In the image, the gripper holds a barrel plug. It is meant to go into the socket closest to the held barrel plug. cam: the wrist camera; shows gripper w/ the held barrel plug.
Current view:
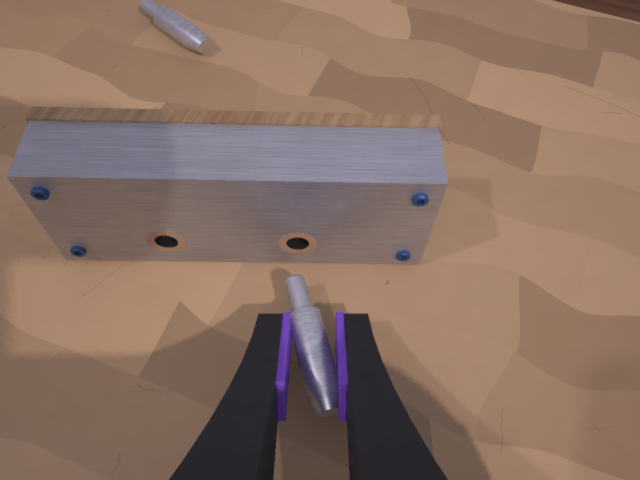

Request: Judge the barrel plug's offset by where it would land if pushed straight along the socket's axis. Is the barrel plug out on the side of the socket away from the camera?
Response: Yes

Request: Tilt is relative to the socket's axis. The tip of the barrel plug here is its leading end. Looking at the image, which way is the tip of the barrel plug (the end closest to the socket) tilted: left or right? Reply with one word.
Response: left

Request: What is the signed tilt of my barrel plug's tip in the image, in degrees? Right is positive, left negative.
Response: -14°

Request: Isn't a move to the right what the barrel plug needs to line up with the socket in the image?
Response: Yes

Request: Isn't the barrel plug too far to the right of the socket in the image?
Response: No

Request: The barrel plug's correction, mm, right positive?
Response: 0.7 mm
